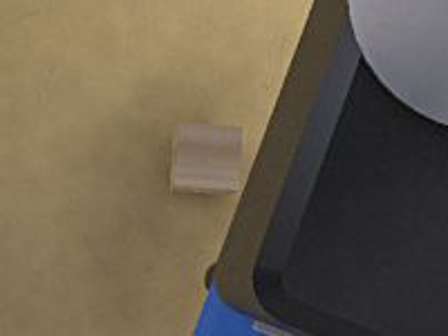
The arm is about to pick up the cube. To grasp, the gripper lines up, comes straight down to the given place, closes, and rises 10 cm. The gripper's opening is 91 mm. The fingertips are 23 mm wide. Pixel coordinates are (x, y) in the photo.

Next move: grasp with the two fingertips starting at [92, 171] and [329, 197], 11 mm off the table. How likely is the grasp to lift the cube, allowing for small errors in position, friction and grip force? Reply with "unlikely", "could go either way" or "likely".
likely
